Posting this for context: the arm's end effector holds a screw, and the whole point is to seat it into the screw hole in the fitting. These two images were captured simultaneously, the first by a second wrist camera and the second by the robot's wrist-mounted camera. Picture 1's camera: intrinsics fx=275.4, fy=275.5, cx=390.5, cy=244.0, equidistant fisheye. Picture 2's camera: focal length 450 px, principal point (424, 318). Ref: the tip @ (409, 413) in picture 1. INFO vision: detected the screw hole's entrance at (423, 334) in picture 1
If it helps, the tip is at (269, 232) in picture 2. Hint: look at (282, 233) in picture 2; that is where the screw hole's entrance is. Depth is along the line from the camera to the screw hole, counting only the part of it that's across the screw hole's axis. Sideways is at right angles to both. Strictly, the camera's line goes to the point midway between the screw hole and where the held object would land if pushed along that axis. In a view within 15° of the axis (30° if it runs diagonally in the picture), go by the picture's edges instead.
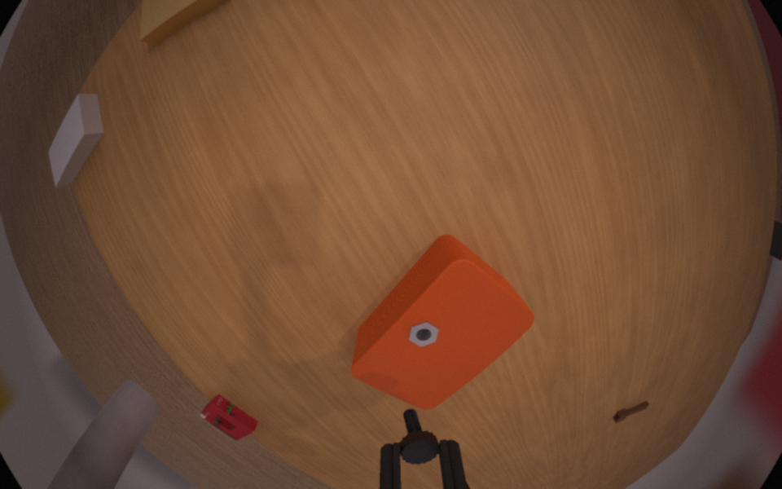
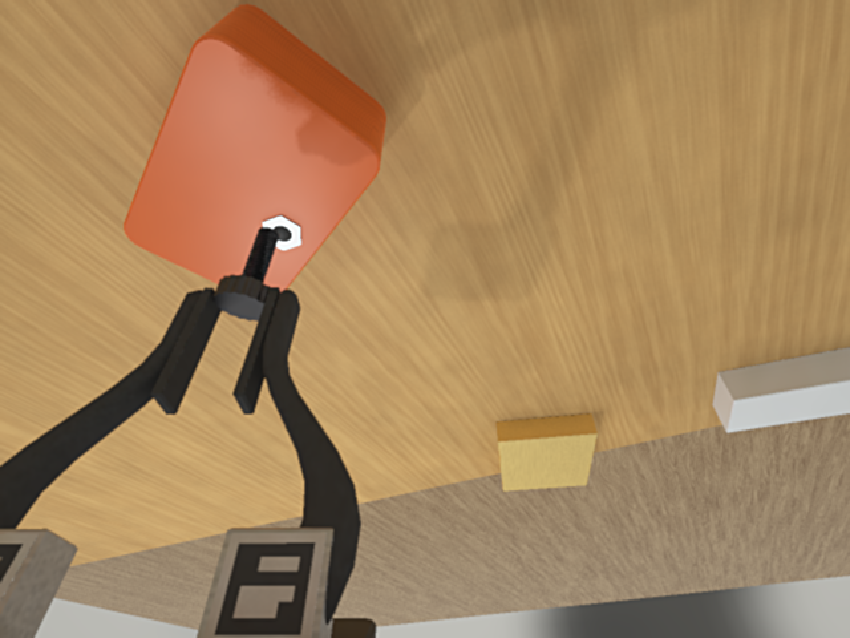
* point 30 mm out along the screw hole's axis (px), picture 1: (431, 381)
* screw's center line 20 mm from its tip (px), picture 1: (418, 444)
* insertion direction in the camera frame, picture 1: [0.00, -0.33, 0.94]
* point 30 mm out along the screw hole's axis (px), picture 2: (261, 290)
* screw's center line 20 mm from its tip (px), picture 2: (247, 292)
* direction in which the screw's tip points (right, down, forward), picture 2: [0.11, -0.87, 0.48]
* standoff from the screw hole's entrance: 29.6 mm
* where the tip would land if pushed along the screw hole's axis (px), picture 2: (290, 179)
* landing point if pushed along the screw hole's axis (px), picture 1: (406, 367)

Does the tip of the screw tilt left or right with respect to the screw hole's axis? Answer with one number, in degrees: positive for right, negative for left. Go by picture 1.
-8

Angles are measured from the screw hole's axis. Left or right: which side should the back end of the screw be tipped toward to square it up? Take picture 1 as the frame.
Left

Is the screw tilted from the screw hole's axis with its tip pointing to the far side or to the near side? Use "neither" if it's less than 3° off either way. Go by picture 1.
far side

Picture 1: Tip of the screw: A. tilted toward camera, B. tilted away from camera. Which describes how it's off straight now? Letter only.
B

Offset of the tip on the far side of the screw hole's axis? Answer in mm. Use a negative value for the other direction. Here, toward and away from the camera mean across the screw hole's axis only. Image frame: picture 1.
+20.4

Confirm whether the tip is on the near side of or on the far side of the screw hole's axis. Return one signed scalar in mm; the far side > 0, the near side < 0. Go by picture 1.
+20.4
